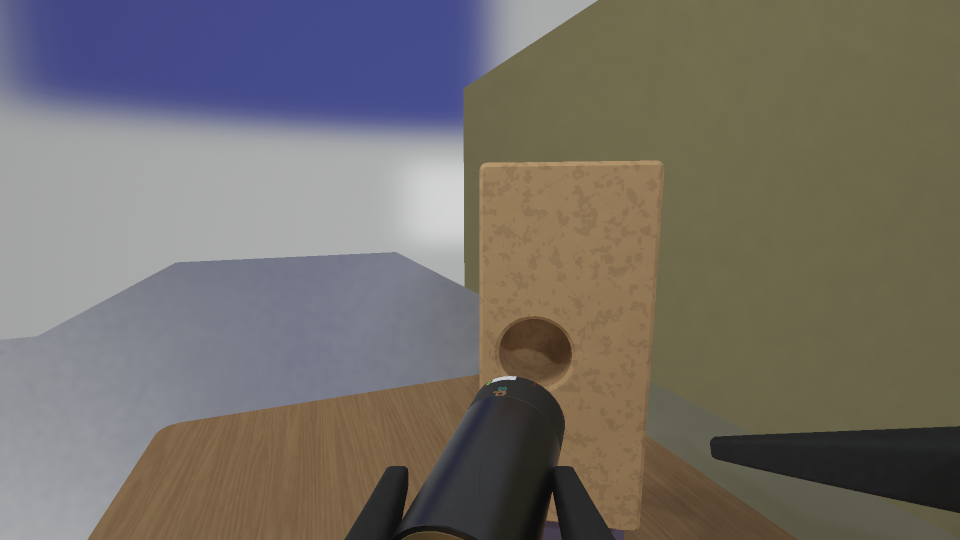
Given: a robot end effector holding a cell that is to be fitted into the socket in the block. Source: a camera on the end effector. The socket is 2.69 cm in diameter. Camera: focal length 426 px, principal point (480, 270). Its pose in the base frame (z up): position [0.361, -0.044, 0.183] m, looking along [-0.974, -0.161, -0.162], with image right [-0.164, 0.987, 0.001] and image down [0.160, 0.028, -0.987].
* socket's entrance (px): (534, 355)
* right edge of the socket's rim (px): (571, 361)
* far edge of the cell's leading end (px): (513, 456)
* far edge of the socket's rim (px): (530, 389)
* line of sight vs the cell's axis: 37°
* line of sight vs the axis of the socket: 21°
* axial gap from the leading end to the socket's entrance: 40.6 mm
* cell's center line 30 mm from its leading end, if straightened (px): (506, 489)
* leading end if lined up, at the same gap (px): (529, 408)
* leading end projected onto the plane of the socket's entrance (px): (526, 363)
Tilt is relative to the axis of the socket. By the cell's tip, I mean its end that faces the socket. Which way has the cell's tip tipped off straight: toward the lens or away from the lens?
Toward the lens, by 7°.
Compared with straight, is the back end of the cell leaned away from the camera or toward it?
Away from the camera
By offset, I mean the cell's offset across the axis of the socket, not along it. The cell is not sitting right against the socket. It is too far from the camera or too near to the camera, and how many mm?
Too far from the camera, by 3.5 mm.
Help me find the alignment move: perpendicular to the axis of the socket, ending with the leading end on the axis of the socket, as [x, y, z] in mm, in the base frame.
[0.0, 3.0, 3.2]
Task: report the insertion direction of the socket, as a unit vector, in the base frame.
[-1.00, 0.00, 0.00]
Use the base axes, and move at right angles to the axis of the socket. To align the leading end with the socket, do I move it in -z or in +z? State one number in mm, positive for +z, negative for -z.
3.2
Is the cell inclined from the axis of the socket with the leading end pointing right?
yes
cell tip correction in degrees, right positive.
-8
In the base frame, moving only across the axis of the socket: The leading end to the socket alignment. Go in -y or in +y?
+y
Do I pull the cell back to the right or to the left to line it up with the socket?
right
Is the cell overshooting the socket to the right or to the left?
left
